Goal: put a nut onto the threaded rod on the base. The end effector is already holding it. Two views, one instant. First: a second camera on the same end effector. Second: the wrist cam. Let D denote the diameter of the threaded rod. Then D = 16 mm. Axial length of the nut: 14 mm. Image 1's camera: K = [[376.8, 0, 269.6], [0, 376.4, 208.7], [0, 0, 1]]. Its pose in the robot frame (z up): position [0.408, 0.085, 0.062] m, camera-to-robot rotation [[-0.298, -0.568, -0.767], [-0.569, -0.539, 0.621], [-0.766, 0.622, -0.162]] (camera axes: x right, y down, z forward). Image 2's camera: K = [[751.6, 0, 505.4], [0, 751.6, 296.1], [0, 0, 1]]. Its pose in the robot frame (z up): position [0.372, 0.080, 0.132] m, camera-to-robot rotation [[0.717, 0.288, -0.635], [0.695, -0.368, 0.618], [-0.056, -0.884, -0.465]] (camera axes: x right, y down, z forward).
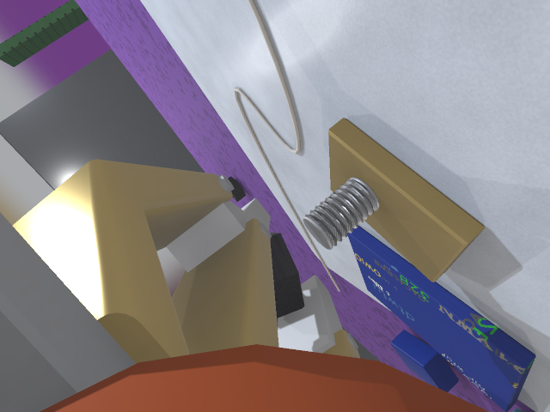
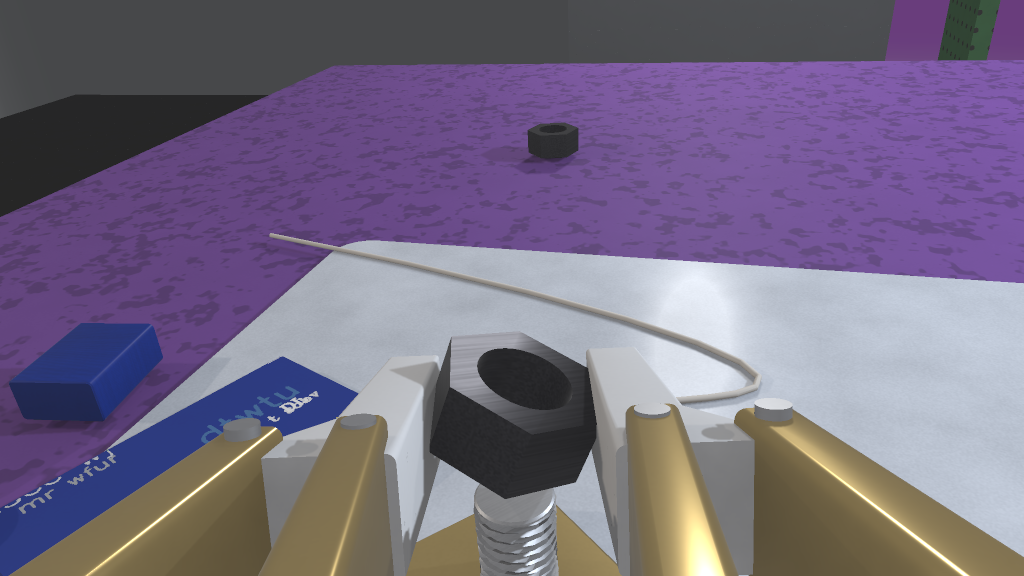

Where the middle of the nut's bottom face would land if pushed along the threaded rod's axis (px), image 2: [506, 509]

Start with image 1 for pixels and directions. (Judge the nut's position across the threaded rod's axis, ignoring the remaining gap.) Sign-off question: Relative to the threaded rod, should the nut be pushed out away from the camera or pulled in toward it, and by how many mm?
Out away from the camera, 3.5 mm

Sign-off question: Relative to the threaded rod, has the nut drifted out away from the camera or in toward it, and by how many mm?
In toward the camera, 3.5 mm
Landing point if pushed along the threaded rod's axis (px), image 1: [322, 237]
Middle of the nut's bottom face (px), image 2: [501, 439]
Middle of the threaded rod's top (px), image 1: [316, 233]

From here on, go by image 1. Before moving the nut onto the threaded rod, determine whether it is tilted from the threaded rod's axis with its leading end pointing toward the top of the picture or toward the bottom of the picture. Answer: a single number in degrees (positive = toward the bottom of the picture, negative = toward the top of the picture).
20
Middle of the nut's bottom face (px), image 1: [287, 267]
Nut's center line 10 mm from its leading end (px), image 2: [518, 394]
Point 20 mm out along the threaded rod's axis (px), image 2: [508, 407]
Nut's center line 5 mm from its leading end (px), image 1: [274, 272]
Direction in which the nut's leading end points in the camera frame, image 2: [-0.30, 0.84, 0.45]
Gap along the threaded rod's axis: 16.2 mm
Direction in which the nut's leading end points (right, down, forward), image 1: [0.93, -0.31, 0.20]
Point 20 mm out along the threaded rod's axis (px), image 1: [274, 269]
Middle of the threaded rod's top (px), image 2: [514, 494]

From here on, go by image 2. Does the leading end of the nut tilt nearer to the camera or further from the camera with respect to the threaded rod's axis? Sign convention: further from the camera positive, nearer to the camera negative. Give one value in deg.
1

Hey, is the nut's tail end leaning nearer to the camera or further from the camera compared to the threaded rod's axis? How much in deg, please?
Nearer, 1 degree
